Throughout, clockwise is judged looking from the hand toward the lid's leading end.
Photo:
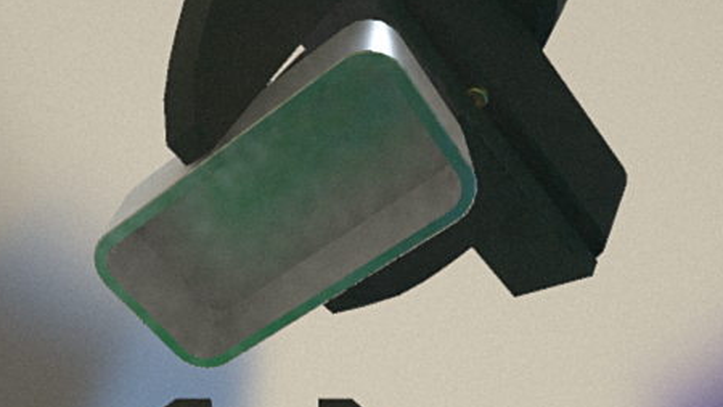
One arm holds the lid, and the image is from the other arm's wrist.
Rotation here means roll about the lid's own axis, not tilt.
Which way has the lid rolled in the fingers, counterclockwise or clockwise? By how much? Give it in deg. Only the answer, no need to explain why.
counterclockwise, 4°
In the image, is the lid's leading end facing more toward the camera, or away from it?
toward
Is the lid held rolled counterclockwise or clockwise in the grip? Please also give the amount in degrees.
counterclockwise, 4°
